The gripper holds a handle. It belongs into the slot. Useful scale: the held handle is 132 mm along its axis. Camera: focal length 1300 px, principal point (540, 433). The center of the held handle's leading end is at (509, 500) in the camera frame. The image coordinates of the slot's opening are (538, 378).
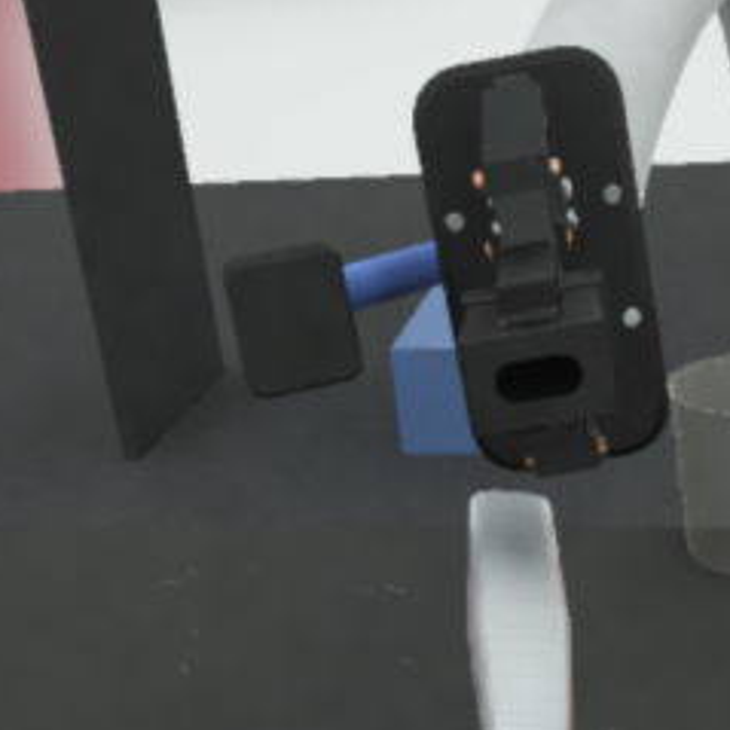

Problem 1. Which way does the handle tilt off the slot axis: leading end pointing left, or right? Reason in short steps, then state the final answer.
Leading end at (509, 500)
50 mm back along its center line: (518, 623)
If it were straight, that would be at (496, 625)
The difference has a component of 21.8 px right
At about 8.01 px/mm, that's 21.8 / 8.01 = 2.7 mm
Its rear end leans asin(2.7 / 50) = 3° that way, so its leading end points left
Final answer: Left

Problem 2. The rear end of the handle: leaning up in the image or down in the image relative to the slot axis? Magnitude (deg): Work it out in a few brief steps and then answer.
Leading end at (509, 500)
50 mm back along its center line: (518, 623)
If it were straight, that would be at (496, 625)
The difference has a component of 2.0 px up in the image
At about 7.42 px/mm, that's 2.0 / 7.42 = 0.3 mm
Its rear end leans asin(0.3 / 50) = 0° that way
Final answer: 0°

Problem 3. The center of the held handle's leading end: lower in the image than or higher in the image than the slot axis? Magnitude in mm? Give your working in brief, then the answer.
Leading end at (509, 500), slot at (538, 378)
Gap along the axis ≈ 21.5 mm
Pushed straight in, it lands at (513, 462)
Its miss has a component of 83.7 px down in the image
Scale that way ≈ 5.48 px/mm
Offset = 83.7 / 5.48 = 15.3 mm
Final answer: Lower, 15.3 mm

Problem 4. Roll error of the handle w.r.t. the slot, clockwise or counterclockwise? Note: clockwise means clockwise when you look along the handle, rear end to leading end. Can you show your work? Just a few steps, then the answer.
Across its leading end, its midline runs from (485, 498) to (532, 502)
Matched to the slot, that would run from (486, 504) to (532, 496)
So it's rolled about 15° clockwise
Final answer: Clockwise

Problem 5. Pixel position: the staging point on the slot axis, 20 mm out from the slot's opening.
(537, 406)
